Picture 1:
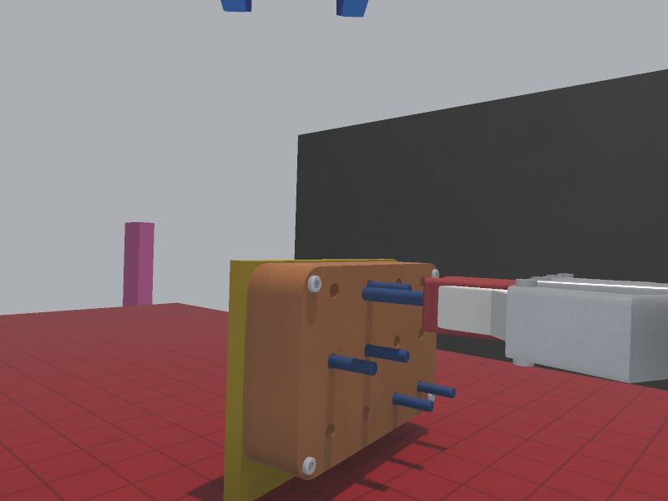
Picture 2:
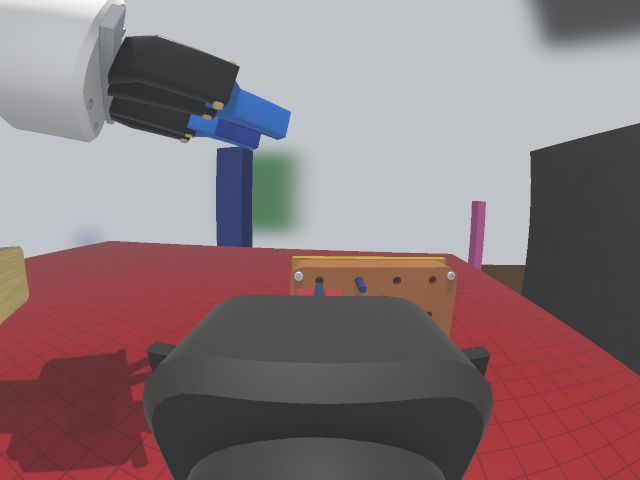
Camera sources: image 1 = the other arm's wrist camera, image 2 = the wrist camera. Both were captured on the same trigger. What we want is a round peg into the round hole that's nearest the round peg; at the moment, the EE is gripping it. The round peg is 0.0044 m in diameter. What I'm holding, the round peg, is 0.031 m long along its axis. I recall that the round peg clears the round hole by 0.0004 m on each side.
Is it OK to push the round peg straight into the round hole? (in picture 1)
Yes. It's lined up and straight, so guide it straight in.
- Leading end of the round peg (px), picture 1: [364, 293]
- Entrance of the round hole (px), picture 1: [334, 290]
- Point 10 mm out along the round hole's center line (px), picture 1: [359, 292]
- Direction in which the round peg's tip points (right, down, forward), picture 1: [-0.83, -0.03, 0.56]
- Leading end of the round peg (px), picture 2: [319, 286]
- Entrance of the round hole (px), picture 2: [319, 280]
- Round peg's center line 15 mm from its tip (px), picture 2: [319, 295]
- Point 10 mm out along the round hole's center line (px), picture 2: [319, 285]
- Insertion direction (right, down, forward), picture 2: [0.00, -0.13, 0.99]
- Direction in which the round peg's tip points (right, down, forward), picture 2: [0.00, -0.13, 0.99]
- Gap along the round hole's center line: 11.8 mm
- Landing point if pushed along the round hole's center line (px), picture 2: [319, 281]
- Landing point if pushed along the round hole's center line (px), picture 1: [334, 290]

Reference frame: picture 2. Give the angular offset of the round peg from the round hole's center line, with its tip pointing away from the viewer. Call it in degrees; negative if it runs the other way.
0
